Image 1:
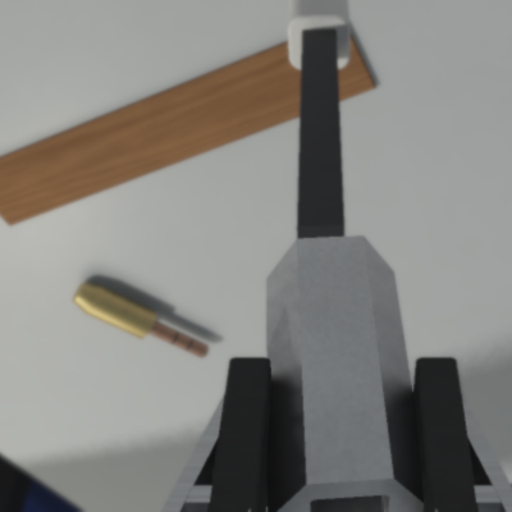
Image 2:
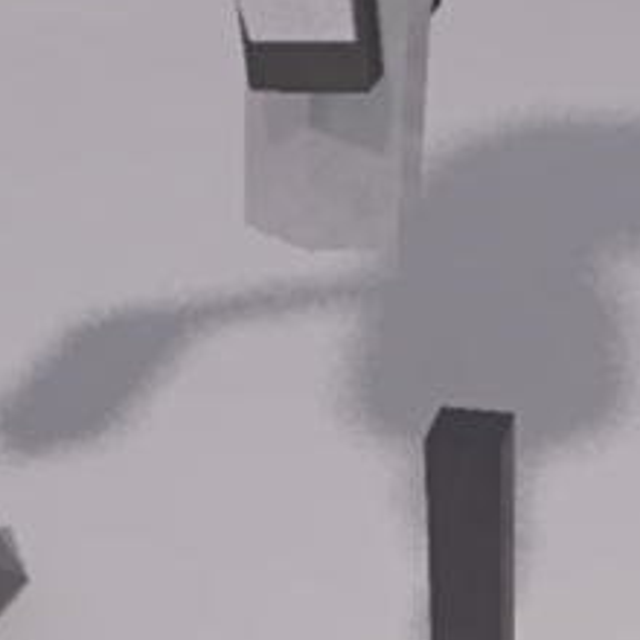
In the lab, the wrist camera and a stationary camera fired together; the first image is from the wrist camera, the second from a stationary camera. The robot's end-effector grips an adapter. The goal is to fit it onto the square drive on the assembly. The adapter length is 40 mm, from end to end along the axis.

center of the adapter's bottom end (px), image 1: [330, 273]
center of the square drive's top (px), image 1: [321, 243]
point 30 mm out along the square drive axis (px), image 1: [322, 364]
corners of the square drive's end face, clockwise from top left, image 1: [296, 226], [345, 225], [345, 260], [298, 261]
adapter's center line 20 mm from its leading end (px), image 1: [338, 379]
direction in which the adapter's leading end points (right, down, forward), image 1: [-0.07, -0.69, 0.72]
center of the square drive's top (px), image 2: [469, 427]
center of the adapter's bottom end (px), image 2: [333, 222]
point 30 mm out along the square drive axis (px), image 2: [465, 191]
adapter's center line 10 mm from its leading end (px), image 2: [335, 138]
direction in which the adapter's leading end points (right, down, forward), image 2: [-0.07, 0.86, 0.50]
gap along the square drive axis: 2.45 cm
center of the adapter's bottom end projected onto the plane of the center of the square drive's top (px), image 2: [344, 408]
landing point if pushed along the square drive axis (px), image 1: [328, 179]
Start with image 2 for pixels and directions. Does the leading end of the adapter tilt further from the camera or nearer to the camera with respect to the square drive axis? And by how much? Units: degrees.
1° nearer
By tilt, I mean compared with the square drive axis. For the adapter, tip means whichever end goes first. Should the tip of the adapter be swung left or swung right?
It should be swung right.
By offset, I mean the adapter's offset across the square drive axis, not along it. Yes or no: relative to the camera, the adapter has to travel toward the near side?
Yes
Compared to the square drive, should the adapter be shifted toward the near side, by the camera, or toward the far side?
Toward the near side, 6.0 mm.
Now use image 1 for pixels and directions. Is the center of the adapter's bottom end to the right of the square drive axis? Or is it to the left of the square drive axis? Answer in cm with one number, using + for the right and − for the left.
+0.16
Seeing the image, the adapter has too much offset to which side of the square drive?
The right
